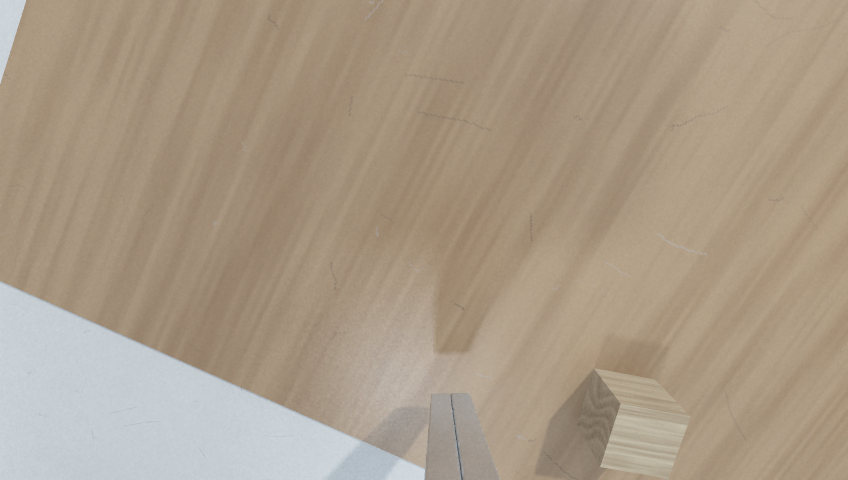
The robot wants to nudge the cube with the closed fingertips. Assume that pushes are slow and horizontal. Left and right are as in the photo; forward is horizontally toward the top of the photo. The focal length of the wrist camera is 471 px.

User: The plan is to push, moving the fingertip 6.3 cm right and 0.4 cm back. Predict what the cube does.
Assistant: It slides, and turns clockwise by about 40° (seen from above).
